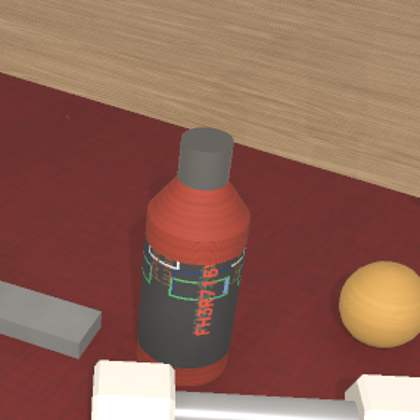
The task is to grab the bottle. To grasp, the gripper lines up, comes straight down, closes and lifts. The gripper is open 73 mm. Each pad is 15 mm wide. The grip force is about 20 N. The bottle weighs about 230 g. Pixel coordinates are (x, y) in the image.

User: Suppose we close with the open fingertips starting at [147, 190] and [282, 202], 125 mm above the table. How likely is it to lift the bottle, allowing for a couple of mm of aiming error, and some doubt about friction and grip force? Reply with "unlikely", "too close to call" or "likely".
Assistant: too close to call
